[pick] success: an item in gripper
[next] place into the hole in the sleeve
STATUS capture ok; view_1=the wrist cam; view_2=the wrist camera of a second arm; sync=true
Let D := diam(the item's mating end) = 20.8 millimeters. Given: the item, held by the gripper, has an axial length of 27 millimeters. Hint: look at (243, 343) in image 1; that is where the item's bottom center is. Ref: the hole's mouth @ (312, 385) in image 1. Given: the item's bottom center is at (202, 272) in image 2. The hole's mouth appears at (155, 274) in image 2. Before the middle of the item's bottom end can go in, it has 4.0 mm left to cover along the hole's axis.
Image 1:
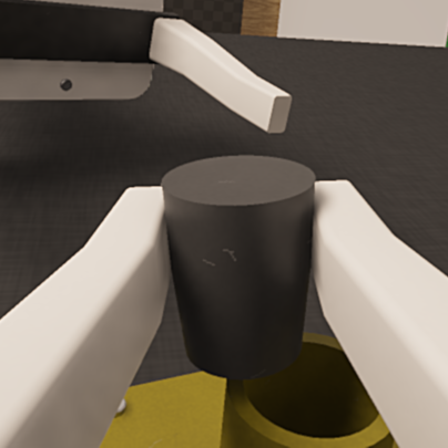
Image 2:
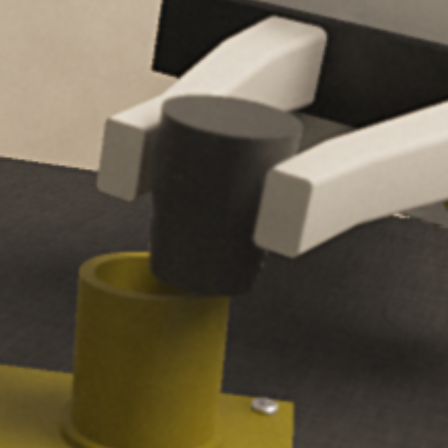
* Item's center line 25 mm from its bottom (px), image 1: (239, 190)
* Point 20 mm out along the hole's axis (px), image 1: (329, 268)
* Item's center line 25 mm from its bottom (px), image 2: (229, 127)
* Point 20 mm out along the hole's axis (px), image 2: (164, 162)
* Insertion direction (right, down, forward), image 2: [-0.06, 0.95, 0.31]
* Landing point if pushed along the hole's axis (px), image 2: (200, 294)
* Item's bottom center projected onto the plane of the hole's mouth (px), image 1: (241, 364)
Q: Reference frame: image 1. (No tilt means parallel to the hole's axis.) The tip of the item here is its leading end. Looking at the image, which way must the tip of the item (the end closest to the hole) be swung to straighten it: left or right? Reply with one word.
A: left
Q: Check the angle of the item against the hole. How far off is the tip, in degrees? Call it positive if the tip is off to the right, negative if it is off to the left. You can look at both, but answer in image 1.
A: +7°
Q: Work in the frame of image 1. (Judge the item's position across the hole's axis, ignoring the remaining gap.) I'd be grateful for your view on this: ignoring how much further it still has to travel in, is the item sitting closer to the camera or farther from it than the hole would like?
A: farther
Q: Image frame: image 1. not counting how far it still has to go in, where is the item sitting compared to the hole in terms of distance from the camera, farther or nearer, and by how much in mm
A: farther, 2 mm
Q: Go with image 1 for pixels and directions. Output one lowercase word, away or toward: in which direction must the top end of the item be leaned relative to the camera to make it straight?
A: toward
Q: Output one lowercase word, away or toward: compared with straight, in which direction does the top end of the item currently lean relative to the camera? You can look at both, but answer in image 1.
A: away
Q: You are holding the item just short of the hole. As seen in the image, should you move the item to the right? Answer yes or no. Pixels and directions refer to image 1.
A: Yes
